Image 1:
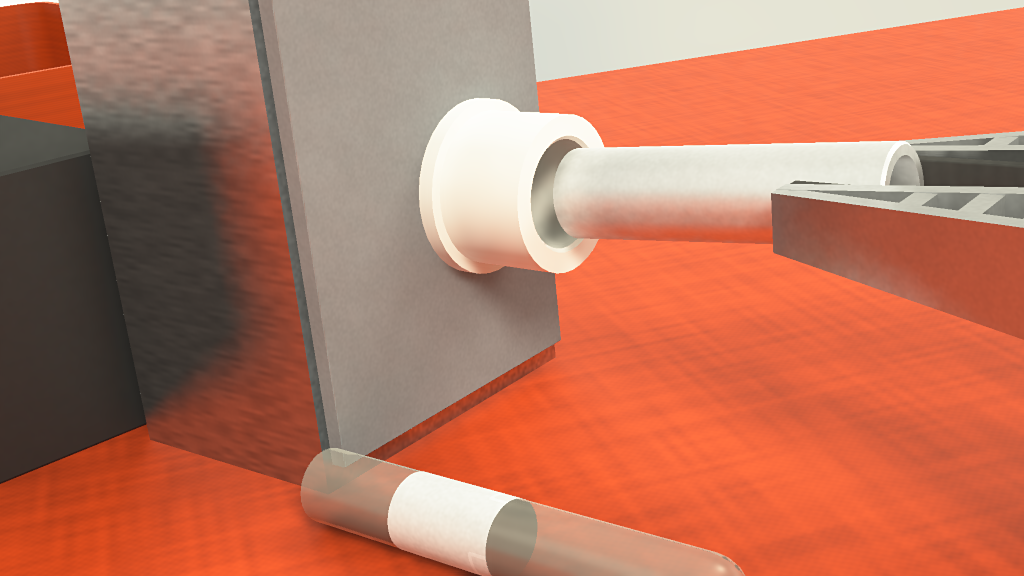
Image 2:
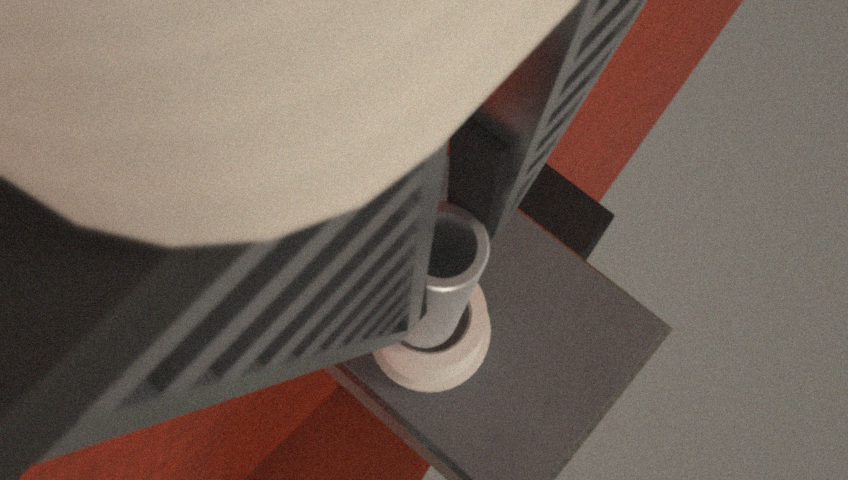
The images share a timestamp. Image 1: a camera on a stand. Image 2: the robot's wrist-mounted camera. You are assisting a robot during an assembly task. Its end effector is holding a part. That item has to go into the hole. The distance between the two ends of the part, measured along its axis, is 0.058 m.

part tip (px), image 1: (580, 193)
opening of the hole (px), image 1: (566, 194)
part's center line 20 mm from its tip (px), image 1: (680, 193)
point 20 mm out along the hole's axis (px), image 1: (666, 204)
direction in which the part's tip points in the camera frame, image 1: [-0.78, -0.05, 0.63]
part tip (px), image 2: (424, 315)
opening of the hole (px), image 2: (429, 312)
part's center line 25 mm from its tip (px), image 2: (431, 290)
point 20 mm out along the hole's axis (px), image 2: (429, 288)
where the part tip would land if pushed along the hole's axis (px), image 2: (425, 317)
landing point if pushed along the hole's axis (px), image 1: (571, 192)
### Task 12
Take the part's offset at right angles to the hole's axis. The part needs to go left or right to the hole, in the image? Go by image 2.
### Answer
Right
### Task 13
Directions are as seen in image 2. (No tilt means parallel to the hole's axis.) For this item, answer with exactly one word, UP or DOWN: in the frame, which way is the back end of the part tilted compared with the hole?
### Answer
DOWN
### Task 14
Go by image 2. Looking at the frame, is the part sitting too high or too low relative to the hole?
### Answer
Too low
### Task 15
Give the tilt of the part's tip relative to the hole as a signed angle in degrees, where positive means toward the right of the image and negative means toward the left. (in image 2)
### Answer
-3°
